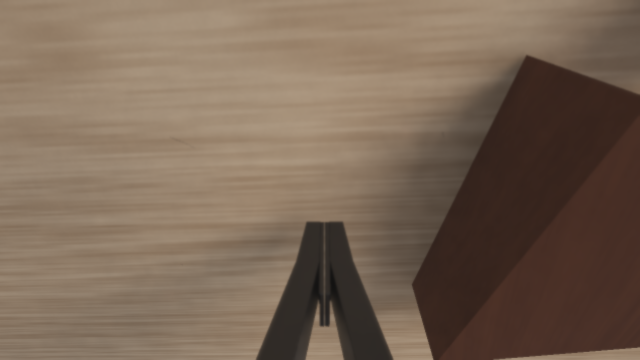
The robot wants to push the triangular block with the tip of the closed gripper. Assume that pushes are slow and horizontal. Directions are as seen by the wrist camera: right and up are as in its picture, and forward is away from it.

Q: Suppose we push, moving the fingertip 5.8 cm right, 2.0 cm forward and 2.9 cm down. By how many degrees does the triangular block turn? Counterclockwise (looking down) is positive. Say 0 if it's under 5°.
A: 31
